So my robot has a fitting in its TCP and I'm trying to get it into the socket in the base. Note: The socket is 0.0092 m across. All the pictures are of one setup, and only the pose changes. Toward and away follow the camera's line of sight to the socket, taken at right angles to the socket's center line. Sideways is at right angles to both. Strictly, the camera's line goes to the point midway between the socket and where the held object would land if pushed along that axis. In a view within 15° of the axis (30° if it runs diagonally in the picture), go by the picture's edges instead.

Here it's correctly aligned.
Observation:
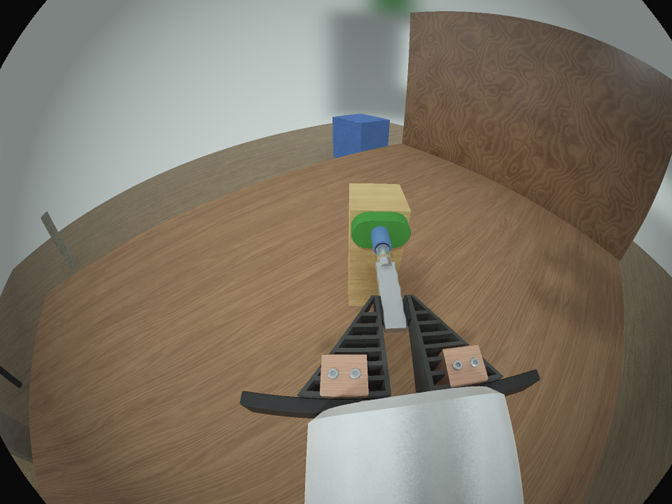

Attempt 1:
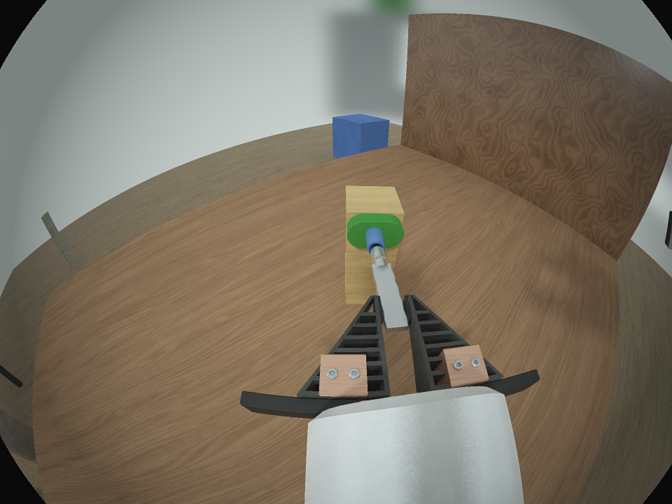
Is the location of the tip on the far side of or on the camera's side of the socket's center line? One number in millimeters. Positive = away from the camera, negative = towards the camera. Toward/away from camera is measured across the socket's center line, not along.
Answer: -4
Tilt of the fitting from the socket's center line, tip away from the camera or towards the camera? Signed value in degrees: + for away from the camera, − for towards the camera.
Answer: 2
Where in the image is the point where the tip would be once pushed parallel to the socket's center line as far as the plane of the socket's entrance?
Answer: (375, 244)
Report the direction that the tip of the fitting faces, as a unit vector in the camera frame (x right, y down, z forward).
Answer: [-0.07, -0.63, 0.78]

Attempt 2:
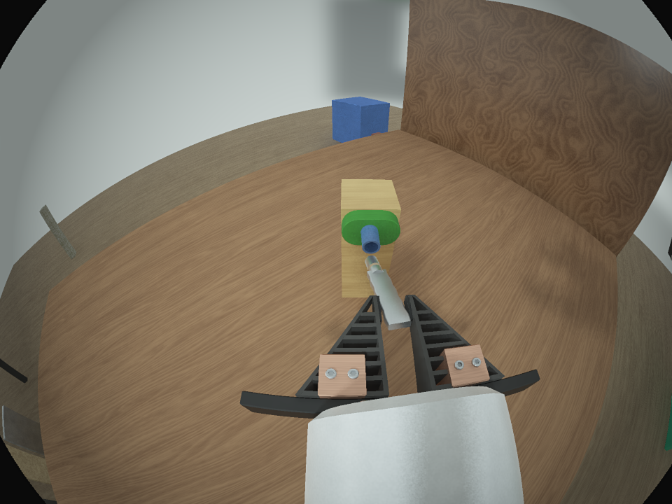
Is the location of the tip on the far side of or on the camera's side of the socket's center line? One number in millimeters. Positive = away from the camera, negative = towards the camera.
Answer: 5
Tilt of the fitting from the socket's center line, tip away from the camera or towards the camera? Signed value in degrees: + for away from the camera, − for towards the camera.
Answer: 15
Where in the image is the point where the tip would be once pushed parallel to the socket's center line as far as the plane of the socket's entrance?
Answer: (370, 253)
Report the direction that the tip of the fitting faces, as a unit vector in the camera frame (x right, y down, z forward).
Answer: [-0.14, -0.48, 0.86]

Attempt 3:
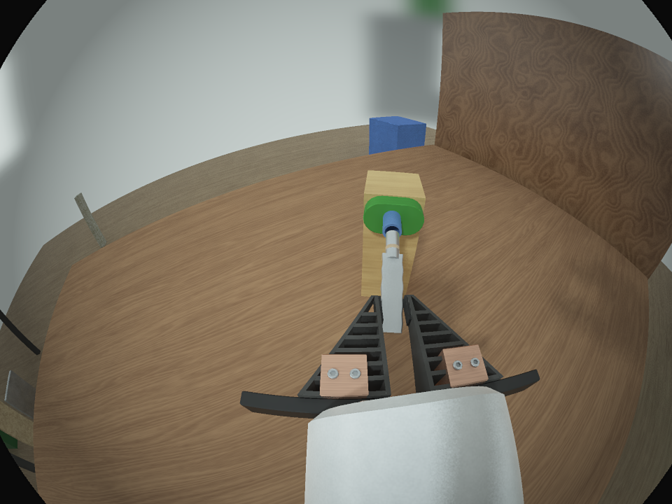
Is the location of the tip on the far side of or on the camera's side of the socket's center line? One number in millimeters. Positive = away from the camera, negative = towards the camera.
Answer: -2
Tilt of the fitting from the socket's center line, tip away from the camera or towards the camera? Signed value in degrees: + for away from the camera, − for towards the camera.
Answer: -19
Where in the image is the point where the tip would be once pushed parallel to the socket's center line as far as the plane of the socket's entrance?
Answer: (392, 229)
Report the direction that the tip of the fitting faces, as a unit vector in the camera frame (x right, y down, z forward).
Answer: [0.10, -0.86, 0.50]

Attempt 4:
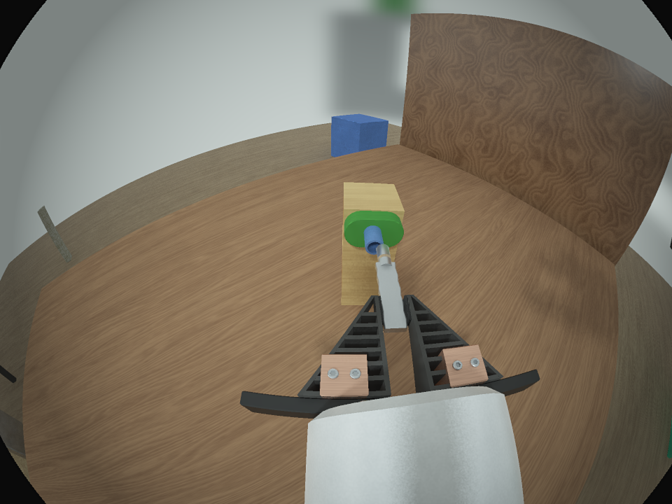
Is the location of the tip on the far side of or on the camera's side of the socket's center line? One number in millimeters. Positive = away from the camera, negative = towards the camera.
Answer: 1
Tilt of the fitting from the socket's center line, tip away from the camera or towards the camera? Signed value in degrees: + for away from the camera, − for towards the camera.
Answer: 0
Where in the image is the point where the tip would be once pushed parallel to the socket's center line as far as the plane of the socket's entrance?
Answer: (382, 247)
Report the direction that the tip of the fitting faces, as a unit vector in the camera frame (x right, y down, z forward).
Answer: [0.00, -0.66, 0.75]

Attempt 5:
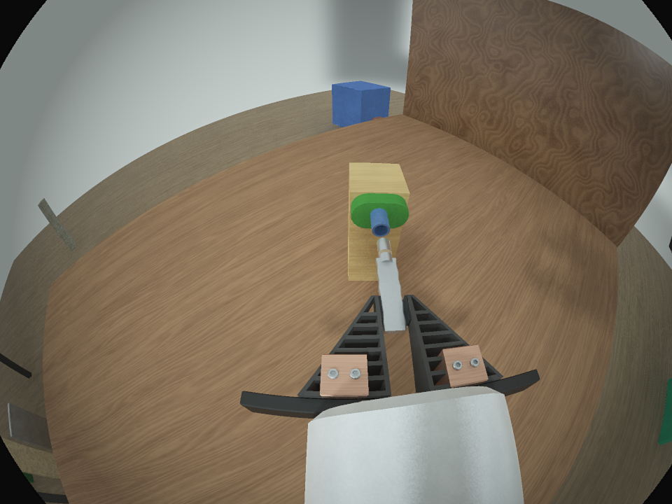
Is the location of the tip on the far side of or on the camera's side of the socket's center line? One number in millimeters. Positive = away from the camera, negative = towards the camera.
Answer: -2
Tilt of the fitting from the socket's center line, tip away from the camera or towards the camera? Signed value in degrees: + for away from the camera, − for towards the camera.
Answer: 0
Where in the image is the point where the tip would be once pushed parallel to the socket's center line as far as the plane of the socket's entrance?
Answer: (381, 228)
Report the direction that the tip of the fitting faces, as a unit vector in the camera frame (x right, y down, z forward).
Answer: [0.00, -0.76, 0.65]

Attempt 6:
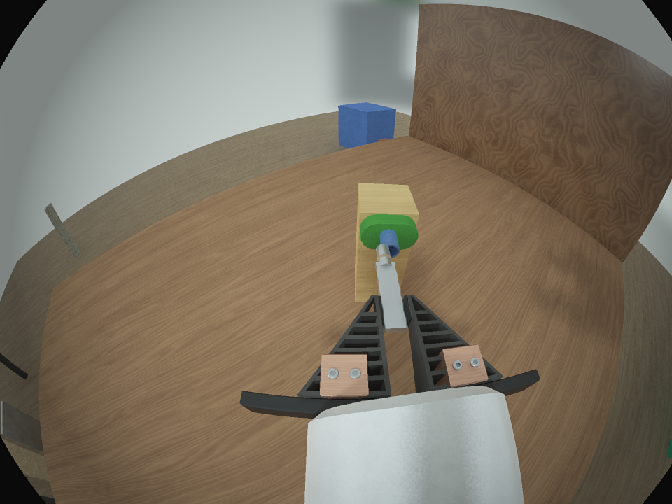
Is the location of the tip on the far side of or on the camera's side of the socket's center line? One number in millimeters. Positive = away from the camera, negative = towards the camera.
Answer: -5
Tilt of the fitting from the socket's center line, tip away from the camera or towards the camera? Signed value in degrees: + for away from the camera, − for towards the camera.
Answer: 3
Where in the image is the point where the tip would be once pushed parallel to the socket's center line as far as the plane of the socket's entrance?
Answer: (382, 247)
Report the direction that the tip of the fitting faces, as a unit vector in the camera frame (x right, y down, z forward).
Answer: [0.00, -0.66, 0.75]

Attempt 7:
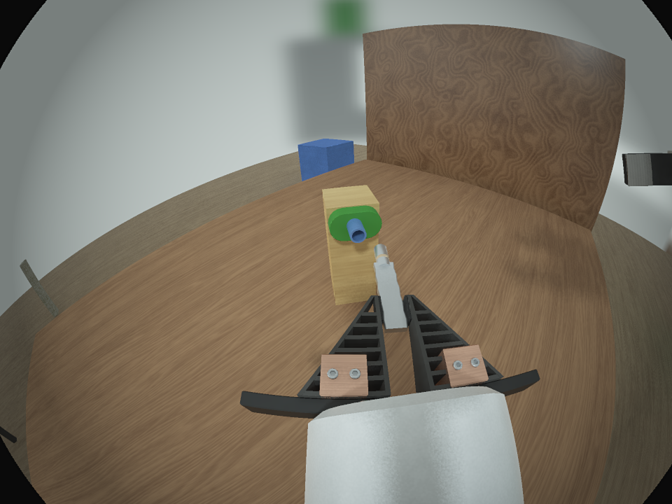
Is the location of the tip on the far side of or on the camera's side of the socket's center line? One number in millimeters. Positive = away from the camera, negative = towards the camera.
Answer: 0
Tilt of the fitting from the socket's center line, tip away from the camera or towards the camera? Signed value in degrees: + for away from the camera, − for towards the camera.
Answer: -3
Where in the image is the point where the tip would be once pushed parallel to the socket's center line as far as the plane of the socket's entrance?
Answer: (371, 229)
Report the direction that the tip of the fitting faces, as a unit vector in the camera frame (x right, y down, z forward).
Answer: [-0.03, -0.66, 0.75]
